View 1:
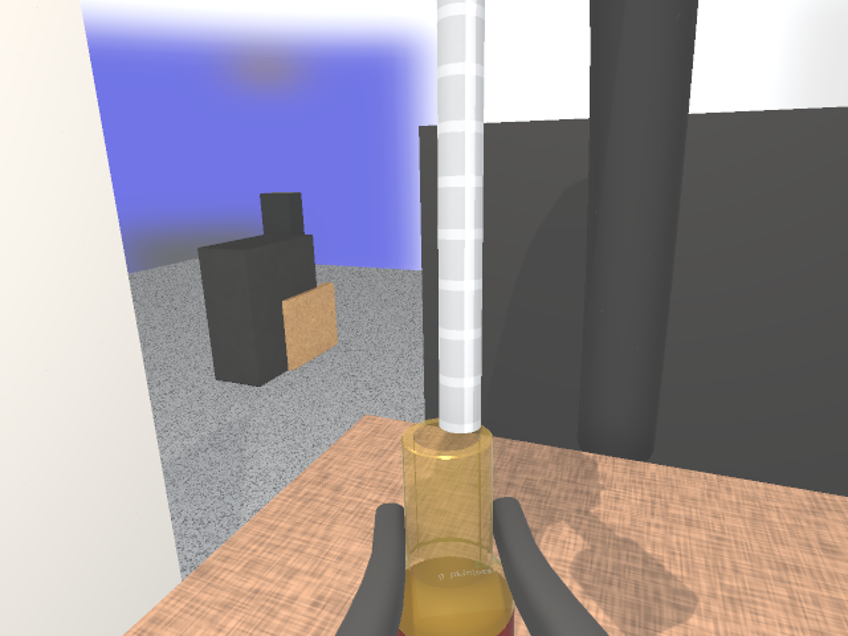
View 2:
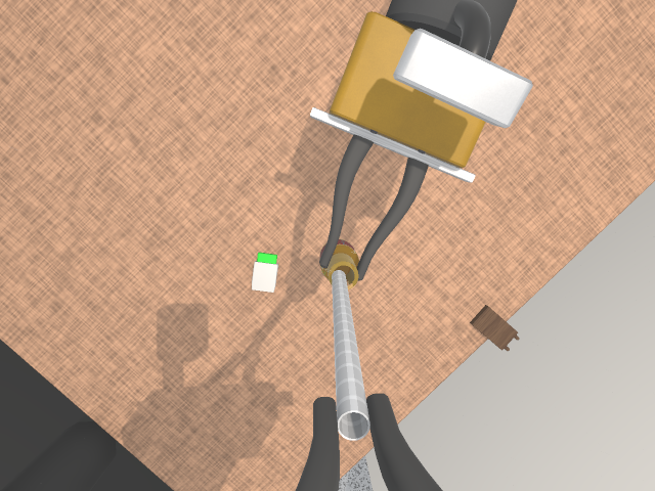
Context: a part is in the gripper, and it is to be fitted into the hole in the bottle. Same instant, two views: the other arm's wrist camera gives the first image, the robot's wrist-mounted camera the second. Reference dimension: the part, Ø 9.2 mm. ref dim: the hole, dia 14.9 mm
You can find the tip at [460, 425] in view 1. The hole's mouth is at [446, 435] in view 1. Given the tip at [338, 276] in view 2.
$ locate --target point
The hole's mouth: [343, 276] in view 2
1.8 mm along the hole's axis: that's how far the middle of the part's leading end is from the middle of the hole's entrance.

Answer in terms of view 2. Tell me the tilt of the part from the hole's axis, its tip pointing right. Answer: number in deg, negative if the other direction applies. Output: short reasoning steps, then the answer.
Tip at [338, 276]
50 mm back along its center line: [341, 300]
If it were straight, that would be at [343, 298]
The difference has a component of 2.9 px left
At about 1.84 px/mm, that's 2.9 / 1.84 = 1.6 mm
Its back end leans asin(1.6 / 50) = 2° that way, so its tip points right
=> 2
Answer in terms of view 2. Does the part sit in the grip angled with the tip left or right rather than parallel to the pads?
right
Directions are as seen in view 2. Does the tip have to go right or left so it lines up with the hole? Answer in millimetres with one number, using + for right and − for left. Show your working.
Tip at [338, 276], hole at [343, 276]
Gap along the axis ≈ 1.8 mm
Pushed straight in, it lands at [338, 276]
Its miss has a component of 5.0 px left
Scale that way ≈ 1.5 px/mm
Offset = 5.0 / 1.5 = 3.3 mm
=> 3.3
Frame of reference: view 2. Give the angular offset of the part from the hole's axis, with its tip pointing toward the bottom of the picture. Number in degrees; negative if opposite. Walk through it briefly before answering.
Tip at [338, 276]
50 mm back along its center line: [341, 300]
If it were straight, that would be at [343, 298]
The difference has a component of 1.7 px toward the bottom of the picture
At about 1.78 px/mm, that's 1.7 / 1.78 = 1.0 mm
Its back end leans asin(1.0 / 50) = 1° that way, so its tip points toward the top of the picture
=> -1
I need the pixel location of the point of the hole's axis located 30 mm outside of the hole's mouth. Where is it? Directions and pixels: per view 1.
[443, 302]
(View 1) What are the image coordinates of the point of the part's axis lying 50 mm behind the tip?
[460, 195]
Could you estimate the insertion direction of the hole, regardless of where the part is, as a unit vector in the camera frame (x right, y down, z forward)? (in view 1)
[0.03, 0.97, 0.22]
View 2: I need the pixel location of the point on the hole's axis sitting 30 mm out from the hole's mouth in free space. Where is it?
[346, 288]
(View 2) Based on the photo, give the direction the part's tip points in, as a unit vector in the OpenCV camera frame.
[0.00, -0.18, 0.98]
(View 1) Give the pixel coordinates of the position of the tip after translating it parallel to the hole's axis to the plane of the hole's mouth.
[460, 432]
